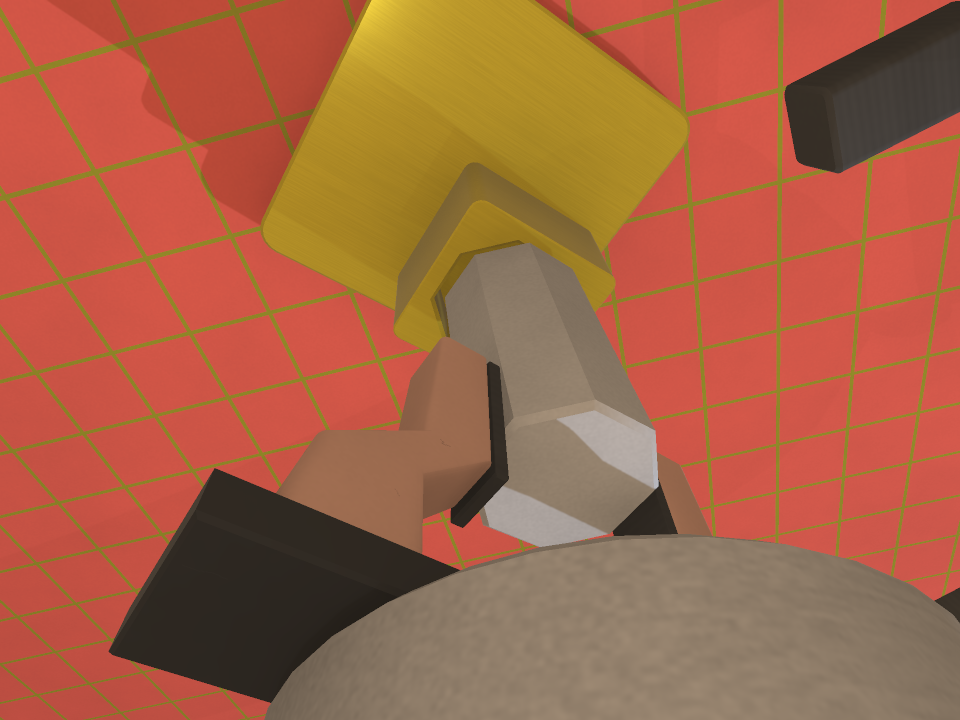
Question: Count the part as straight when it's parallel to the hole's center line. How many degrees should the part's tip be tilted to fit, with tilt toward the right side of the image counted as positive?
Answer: 3°

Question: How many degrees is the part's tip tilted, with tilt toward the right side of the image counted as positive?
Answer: -3°

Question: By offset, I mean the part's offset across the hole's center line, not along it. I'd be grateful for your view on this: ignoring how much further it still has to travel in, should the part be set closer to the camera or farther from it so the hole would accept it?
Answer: farther

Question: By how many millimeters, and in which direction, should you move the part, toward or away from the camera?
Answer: 2 mm away from the camera

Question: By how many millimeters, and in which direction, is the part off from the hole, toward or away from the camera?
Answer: 2 mm toward the camera

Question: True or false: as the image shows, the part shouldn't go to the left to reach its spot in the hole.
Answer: False

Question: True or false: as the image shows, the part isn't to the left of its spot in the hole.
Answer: True
